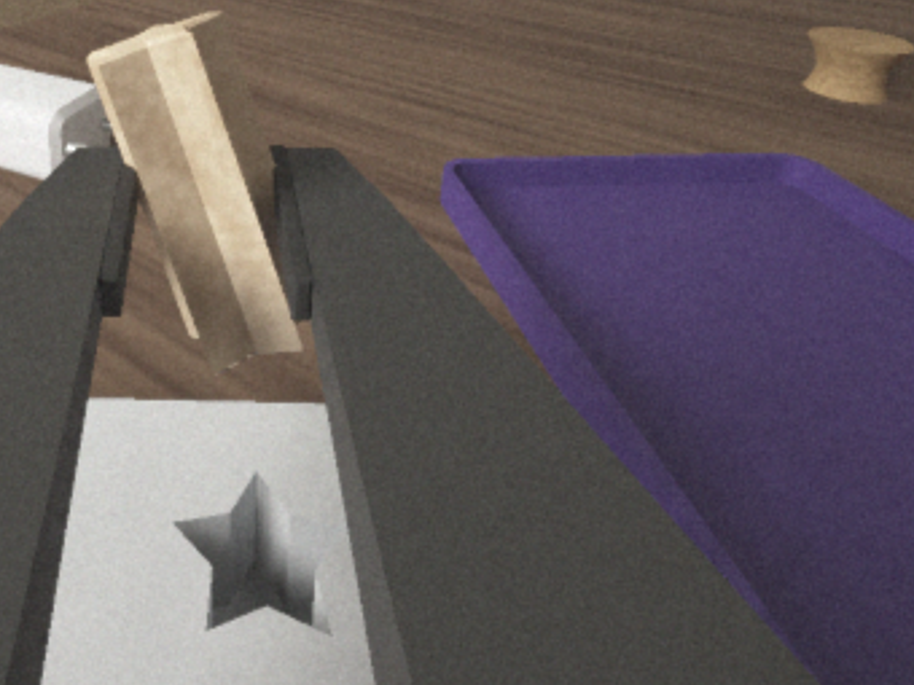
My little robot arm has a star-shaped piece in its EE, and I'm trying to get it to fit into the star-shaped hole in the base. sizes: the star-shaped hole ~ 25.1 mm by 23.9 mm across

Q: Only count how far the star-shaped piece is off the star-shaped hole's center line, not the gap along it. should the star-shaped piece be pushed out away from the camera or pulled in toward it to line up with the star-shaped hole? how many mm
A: pulled in toward the camera, 14 mm
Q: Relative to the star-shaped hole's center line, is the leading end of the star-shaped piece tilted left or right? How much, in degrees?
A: right, 20°
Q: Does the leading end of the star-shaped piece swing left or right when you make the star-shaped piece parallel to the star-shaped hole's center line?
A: left
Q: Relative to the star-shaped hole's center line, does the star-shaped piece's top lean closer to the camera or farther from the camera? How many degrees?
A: farther, 9°
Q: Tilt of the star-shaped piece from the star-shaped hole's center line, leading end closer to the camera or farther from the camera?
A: closer
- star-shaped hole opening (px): [262, 552]
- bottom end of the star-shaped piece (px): [257, 333]
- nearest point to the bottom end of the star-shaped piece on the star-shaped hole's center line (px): [266, 407]
